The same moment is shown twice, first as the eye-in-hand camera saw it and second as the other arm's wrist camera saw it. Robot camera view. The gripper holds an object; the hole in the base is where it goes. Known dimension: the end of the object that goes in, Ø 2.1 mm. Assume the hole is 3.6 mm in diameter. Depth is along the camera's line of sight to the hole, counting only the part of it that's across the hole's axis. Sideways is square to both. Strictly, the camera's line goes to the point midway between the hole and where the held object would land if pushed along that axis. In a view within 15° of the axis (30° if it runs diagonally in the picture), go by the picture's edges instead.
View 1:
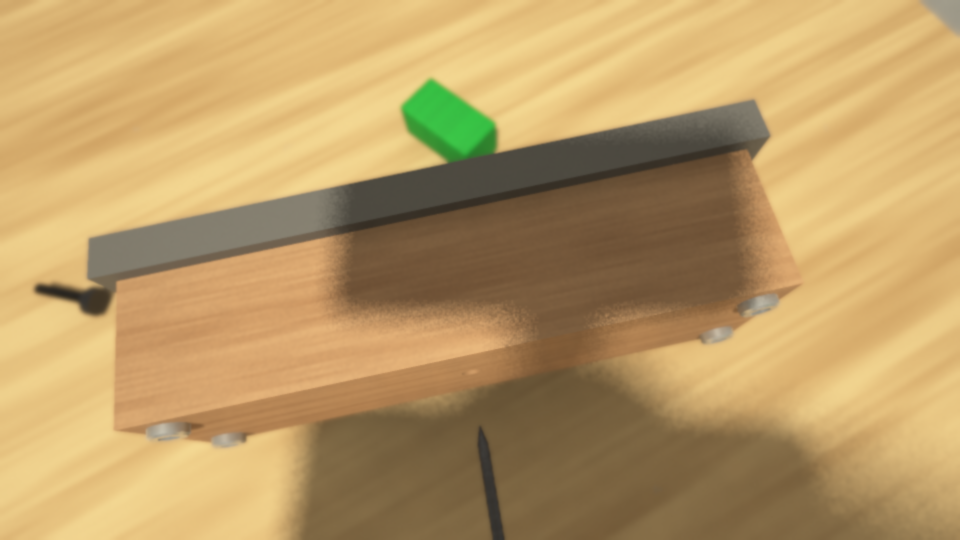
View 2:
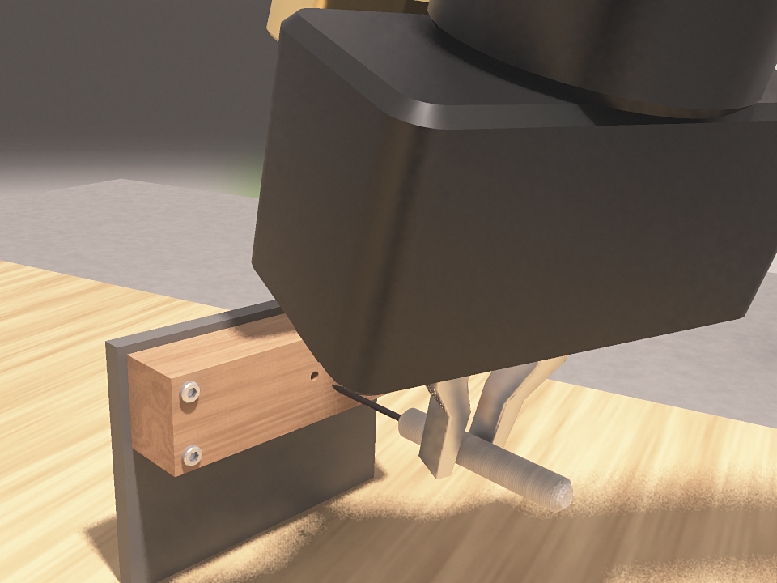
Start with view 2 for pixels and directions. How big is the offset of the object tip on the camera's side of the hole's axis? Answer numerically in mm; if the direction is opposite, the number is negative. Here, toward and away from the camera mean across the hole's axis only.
0
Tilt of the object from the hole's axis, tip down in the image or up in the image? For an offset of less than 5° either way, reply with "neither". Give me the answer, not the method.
neither
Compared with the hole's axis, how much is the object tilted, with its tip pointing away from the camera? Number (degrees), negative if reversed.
2
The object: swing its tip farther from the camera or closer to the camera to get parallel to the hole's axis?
Closer
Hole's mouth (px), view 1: (471, 372)
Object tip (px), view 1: (479, 425)
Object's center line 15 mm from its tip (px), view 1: (495, 518)
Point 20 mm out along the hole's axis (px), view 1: (495, 489)
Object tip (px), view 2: (332, 385)
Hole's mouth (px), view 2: (314, 376)
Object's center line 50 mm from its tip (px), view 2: (443, 439)
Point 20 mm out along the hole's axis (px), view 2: (355, 394)
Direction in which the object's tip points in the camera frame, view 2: [-0.70, -0.24, 0.68]
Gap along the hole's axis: 9 mm
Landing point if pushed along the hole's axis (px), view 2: (313, 377)
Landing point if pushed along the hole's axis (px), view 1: (469, 372)
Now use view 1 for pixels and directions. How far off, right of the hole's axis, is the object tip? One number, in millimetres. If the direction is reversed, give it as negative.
0
